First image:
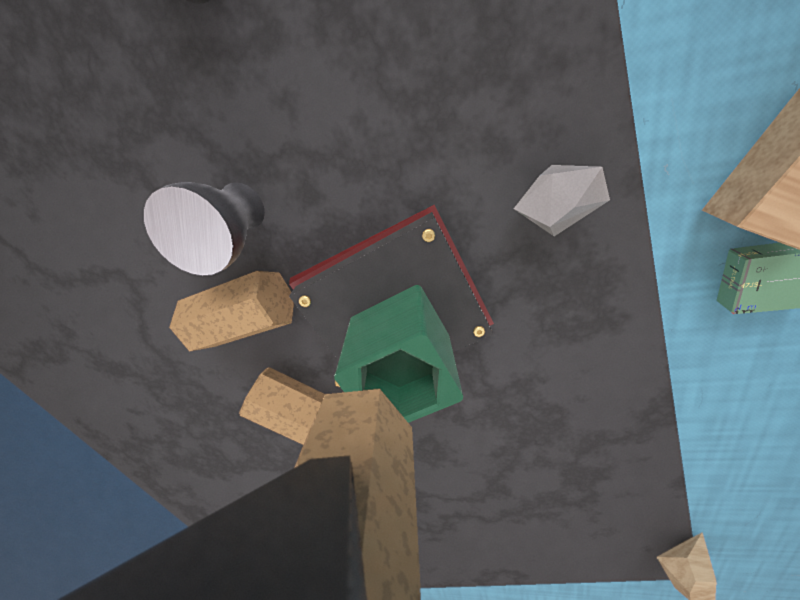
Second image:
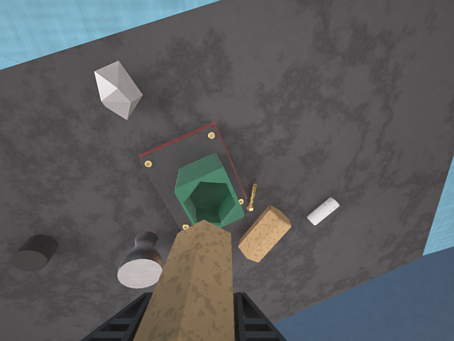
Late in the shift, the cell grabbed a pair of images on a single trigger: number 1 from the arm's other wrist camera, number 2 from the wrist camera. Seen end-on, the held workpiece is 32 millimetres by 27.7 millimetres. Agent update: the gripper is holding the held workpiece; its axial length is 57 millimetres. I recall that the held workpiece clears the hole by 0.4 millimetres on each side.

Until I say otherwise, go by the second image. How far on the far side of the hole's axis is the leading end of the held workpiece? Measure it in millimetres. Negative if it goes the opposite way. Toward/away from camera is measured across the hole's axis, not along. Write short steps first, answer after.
The second image: tip at (205, 245), hole at (211, 203)
The first image: tip at (359, 429), hole at (399, 388)
Let g be the gap along the axis, d the offset away from the second image's camera, and s the offset to the right in the second image
s ≈ -7.0 mm
In the second image it looks 20.6 mm out along the axis: 0.46 g + 0.89 d + 0.05 s = 20.6
In the first image it looks 12.4 mm out along the axis: 0.65 g + 0.16 d + 0.75 s = 12.4
Solving: g = 24.5 mm, d = 10.9 mm
So: 10.9

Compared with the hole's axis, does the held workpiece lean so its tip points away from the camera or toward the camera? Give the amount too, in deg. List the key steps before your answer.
Tip at (205, 245)
30 mm back along its center line: (196, 294)
If it were straight, that would be at (209, 295)
The difference has a component of 2.3 px toward the camera
At about 1.94 px/mm, that's 2.3 / 1.94 = 1.2 mm
Its tail end leans asin(1.2 / 30) = 2° that way, so its tip points away from the camera
So: Away, 2°

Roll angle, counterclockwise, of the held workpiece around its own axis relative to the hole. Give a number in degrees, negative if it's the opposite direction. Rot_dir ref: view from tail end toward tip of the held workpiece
-23

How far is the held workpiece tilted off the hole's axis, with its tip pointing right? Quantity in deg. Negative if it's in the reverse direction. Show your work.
Tip at (205, 245)
30 mm back along its center line: (196, 294)
If it were straight, that would be at (209, 295)
The difference has a component of 13.0 px left
At about 2.62 px/mm, that's 13.0 / 2.62 = 5.0 mm
Its tail end leans asin(5.0 / 30) = 10° that way, so its tip points right
So: 10
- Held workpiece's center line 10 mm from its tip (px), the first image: (355, 453)
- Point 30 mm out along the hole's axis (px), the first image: (399, 455)
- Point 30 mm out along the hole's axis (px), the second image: (216, 231)
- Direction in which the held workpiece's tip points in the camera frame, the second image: [0.00, -0.28, 0.96]
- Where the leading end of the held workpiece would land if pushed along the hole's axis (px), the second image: (202, 220)
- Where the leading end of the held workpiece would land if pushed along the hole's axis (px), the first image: (366, 378)
